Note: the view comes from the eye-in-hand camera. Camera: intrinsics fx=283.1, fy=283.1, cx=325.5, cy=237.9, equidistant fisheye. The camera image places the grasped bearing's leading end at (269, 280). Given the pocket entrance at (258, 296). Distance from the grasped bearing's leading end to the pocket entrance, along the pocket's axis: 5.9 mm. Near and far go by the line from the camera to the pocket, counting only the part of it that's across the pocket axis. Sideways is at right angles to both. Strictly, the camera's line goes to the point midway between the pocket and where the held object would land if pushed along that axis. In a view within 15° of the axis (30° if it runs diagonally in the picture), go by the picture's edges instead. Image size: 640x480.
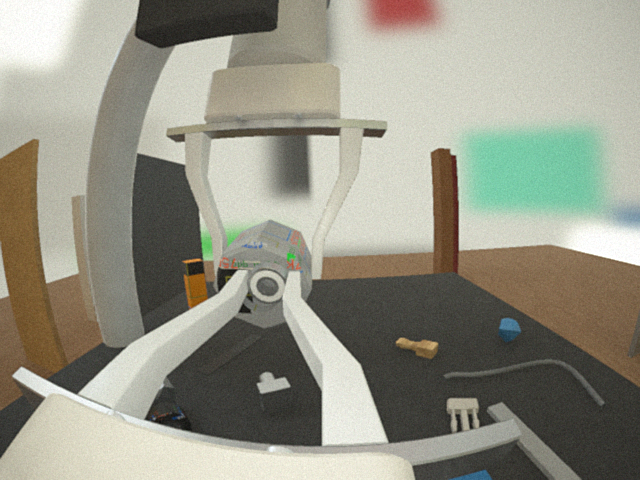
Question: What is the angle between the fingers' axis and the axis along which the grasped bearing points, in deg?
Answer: 0
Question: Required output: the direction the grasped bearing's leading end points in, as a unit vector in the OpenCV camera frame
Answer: [-0.01, -0.32, 0.95]
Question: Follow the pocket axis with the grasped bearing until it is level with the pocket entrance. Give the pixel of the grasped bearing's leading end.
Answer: (271, 274)
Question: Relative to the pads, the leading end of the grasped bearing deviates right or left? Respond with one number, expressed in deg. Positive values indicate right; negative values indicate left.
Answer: 0
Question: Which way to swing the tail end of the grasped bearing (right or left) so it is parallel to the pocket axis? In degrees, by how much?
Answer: 0°
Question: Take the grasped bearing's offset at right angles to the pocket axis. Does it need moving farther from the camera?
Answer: Yes.
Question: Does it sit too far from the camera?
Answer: No.
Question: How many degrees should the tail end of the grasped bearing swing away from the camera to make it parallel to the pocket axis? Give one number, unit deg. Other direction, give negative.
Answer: 0
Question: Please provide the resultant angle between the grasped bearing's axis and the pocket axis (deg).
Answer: 0
